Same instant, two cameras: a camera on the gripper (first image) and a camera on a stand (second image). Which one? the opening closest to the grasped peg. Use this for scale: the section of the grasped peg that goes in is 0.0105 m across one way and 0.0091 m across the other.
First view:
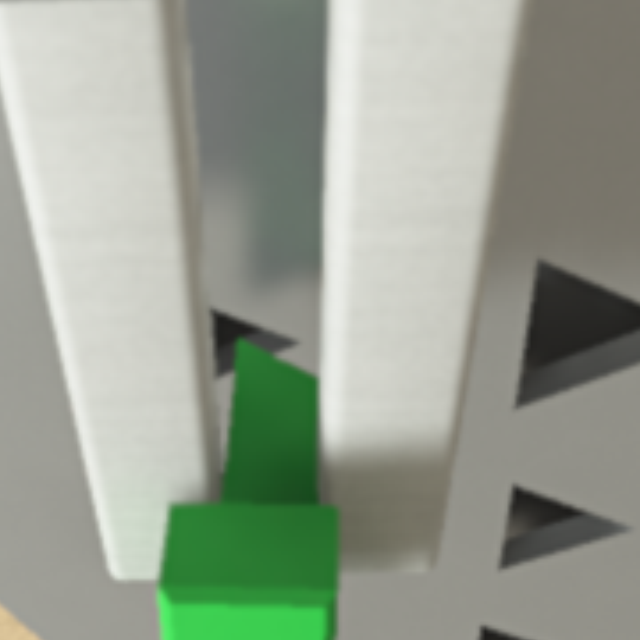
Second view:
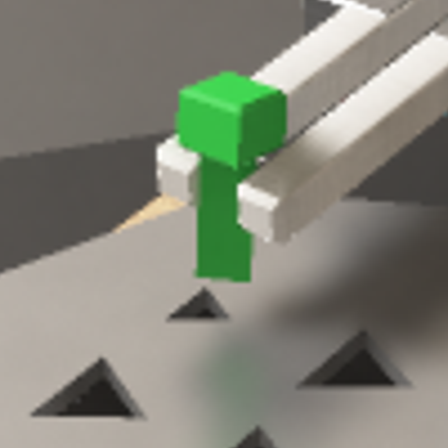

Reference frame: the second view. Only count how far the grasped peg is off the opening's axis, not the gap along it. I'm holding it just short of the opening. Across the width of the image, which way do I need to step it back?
To the left.
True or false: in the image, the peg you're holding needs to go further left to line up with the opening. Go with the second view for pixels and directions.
True
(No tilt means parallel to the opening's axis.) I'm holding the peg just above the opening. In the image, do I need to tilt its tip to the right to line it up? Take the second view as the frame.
Yes
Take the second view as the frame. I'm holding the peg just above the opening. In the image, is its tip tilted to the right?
No
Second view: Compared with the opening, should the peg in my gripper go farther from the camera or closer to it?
It should go farther from the camera.
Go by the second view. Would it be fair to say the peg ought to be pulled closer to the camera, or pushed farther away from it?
pushed
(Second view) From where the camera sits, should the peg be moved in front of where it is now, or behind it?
behind
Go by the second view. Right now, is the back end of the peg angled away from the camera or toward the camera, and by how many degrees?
Away from the camera, 9 degrees
